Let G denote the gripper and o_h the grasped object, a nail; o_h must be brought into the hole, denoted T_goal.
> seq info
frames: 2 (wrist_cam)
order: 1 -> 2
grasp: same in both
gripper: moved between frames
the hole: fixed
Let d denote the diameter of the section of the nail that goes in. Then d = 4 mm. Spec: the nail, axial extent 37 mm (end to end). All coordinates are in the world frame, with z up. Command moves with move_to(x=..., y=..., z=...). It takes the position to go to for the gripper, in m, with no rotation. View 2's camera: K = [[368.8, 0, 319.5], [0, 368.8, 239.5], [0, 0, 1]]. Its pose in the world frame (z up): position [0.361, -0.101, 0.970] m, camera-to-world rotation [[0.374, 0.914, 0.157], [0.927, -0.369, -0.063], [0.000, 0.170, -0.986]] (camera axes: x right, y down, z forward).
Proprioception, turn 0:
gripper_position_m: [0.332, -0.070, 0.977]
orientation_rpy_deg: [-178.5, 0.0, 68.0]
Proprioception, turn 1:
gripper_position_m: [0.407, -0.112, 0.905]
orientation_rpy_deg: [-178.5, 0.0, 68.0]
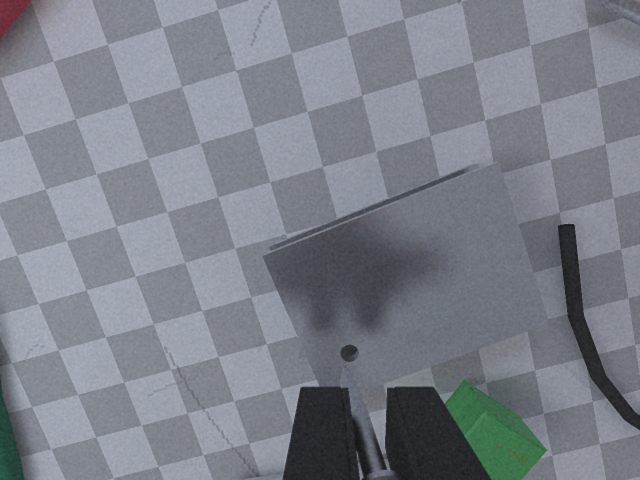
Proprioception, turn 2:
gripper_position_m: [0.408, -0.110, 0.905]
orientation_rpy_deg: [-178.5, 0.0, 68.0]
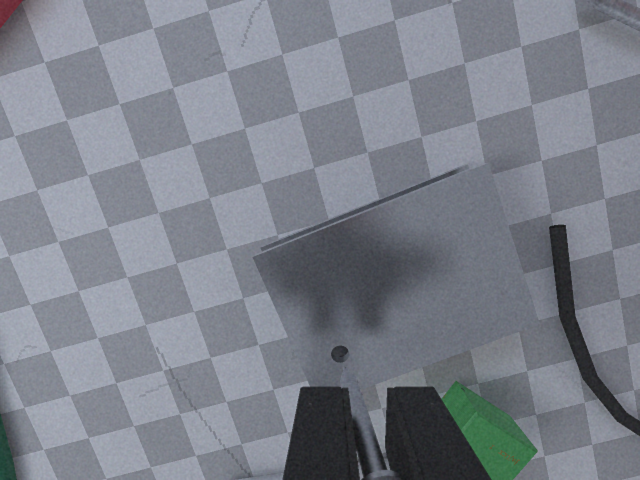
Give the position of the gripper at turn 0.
[0.332, -0.070, 0.977]
